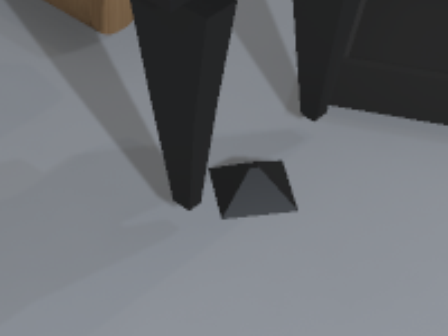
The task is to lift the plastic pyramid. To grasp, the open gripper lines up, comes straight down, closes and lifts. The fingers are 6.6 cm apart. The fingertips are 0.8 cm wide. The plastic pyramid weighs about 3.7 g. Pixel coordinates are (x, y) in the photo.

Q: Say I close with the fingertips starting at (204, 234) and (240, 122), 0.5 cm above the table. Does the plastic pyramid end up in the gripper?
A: No.
